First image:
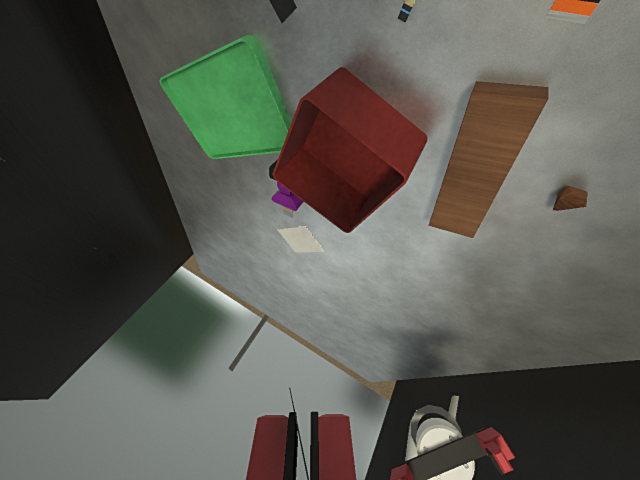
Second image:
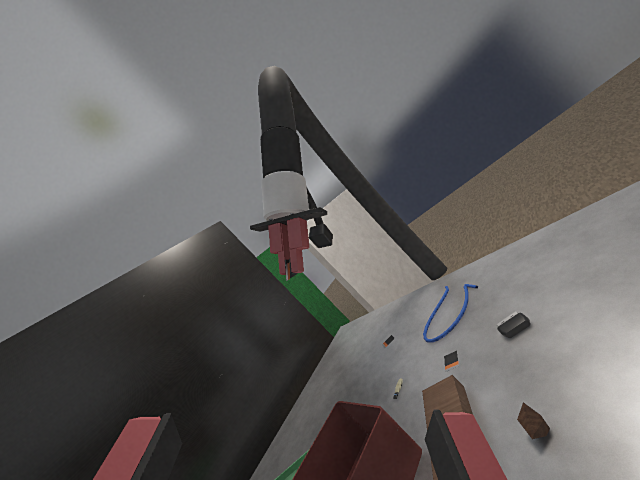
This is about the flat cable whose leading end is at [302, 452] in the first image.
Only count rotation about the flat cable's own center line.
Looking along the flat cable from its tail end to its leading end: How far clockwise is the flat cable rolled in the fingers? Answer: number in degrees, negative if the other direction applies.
-16
